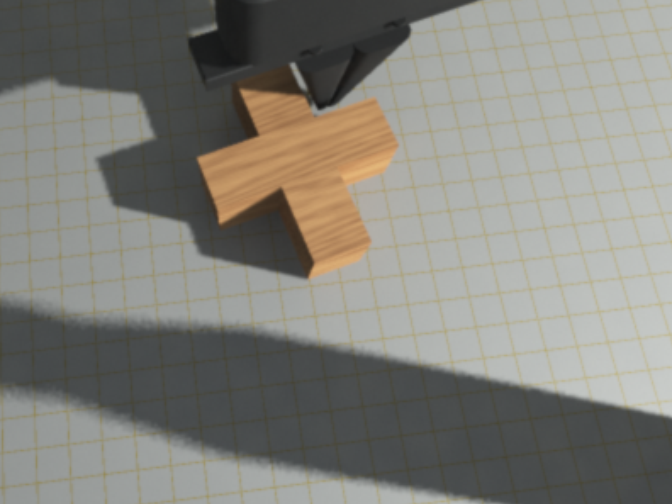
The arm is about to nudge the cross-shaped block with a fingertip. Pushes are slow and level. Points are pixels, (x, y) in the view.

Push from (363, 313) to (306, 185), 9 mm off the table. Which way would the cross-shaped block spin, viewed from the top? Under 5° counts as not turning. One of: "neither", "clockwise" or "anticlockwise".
neither
